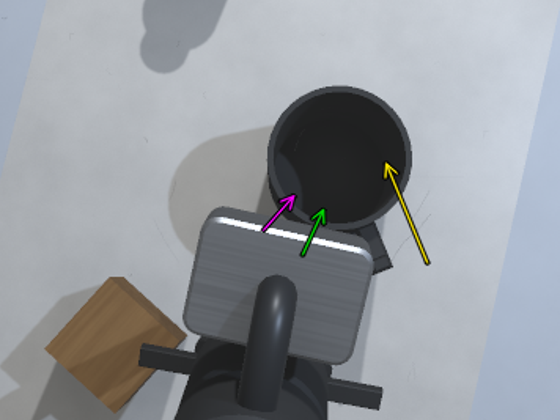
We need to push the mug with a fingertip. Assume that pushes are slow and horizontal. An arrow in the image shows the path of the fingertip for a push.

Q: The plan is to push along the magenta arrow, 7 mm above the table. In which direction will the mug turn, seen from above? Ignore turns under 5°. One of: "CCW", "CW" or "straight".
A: CW
